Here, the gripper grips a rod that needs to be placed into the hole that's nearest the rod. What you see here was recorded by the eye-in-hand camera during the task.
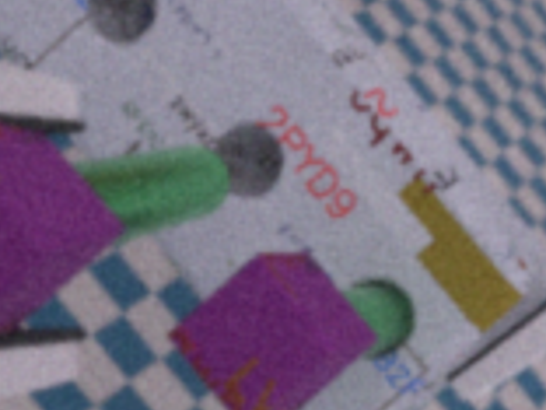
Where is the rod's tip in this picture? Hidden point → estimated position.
[191, 182]
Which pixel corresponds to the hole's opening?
[245, 160]
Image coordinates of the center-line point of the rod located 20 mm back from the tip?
[125, 197]
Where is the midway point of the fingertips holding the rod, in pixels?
[36, 230]
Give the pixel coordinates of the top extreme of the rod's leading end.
[194, 144]
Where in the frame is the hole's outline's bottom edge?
[242, 197]
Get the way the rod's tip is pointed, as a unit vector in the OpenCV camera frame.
[0.06, -0.08, 1.00]
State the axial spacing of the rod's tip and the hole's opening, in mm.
28.1
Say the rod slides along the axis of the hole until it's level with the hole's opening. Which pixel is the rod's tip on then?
[281, 188]
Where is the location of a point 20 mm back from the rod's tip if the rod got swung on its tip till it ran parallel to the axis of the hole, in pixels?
[108, 176]
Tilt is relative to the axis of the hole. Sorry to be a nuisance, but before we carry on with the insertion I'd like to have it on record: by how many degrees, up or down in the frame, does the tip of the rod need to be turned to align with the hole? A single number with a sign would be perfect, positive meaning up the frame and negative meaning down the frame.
-5°
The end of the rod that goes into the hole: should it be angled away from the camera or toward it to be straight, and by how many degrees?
Toward the camera, 5°
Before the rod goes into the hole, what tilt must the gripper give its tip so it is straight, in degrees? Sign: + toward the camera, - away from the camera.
+5°
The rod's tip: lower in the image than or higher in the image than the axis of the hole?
lower
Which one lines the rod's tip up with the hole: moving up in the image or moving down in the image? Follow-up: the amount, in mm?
3.0 mm up
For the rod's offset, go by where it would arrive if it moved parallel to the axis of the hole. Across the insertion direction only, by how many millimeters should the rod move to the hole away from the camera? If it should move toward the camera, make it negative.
+4.9 mm
